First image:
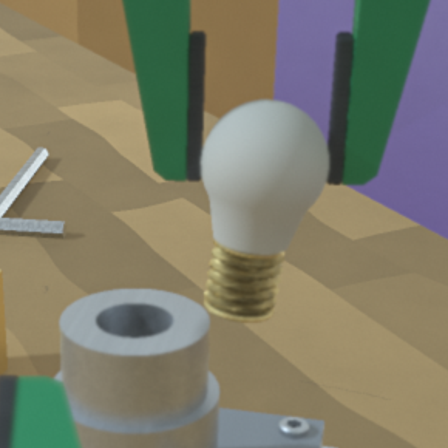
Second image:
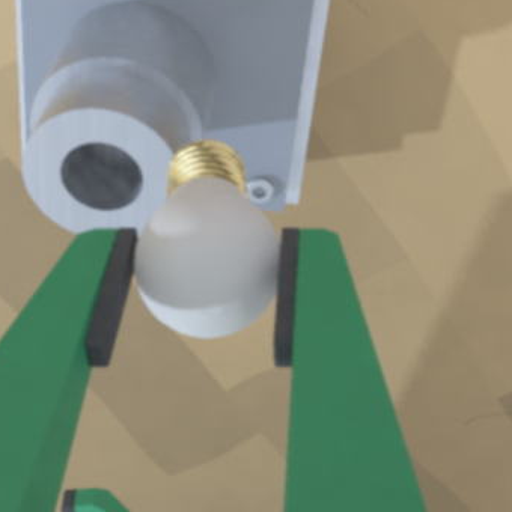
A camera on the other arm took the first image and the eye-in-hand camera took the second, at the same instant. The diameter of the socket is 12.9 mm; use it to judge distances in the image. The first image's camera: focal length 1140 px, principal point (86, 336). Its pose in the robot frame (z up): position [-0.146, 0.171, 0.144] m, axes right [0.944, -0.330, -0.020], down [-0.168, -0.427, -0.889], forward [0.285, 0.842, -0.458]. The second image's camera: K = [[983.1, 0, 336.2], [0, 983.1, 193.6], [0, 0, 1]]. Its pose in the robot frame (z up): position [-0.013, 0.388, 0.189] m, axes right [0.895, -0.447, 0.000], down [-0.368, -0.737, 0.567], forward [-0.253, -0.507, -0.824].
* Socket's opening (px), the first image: (134, 320)
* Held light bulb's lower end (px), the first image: (237, 308)
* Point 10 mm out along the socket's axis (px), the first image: (134, 264)
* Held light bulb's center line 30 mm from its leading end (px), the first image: (270, 130)
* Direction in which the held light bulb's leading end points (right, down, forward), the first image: [-0.11, 0.90, 0.42]
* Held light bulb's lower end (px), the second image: (206, 171)
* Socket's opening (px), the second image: (101, 177)
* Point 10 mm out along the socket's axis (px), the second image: (88, 214)
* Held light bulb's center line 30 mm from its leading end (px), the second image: (209, 287)
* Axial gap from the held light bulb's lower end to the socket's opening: 0.17 cm
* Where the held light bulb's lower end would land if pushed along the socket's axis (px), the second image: (207, 165)
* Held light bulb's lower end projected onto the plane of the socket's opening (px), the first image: (237, 318)
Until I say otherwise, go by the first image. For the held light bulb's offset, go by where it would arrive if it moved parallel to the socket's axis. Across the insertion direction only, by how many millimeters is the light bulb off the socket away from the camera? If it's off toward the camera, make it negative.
+1.5 mm
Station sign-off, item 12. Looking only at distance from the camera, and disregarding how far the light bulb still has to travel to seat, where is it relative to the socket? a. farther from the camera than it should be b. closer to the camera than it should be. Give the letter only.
a
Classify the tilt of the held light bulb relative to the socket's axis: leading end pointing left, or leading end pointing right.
Left
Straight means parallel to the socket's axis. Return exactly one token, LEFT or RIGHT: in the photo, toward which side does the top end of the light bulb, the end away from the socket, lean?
RIGHT
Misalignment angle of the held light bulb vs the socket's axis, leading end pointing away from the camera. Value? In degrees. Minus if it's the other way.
-3
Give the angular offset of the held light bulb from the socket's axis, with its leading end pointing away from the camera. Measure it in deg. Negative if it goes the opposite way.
-3
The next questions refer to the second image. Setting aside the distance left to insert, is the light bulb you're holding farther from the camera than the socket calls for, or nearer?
Nearer
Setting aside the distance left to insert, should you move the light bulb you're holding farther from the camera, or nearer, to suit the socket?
Farther
